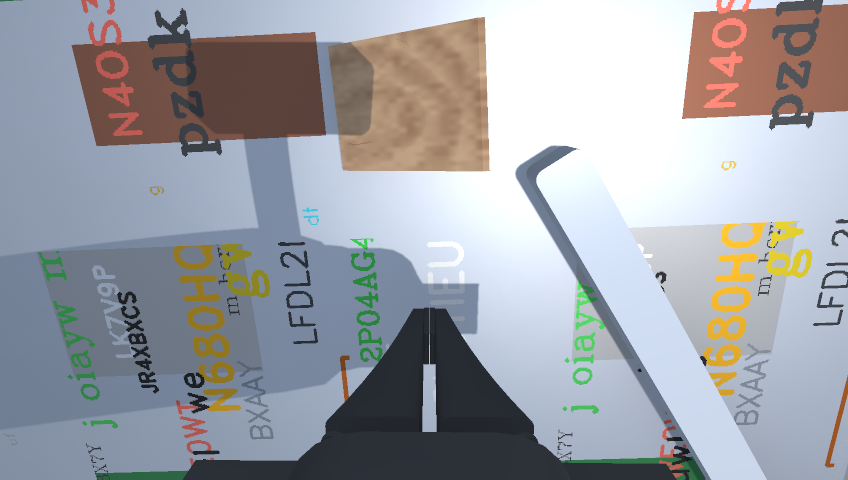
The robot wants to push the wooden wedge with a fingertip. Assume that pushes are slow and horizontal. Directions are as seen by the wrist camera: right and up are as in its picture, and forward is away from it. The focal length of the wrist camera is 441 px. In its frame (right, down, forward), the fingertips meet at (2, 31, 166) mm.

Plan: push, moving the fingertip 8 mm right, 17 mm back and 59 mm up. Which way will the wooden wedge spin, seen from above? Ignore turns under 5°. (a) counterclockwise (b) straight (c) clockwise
a

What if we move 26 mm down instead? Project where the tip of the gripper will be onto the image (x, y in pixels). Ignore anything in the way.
(429, 390)

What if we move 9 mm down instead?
(429, 346)

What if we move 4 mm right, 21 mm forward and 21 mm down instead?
(437, 362)
